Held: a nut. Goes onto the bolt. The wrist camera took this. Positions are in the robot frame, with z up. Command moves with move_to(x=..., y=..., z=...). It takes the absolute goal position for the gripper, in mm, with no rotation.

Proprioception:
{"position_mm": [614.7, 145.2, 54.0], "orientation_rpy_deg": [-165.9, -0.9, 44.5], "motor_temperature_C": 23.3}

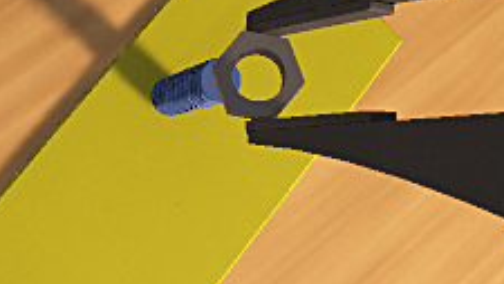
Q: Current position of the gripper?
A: [614.7, 145.2, 54.0]

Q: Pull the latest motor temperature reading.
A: 23.3 C

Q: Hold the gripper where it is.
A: move_to(x=614.7, y=145.2, z=54.0)
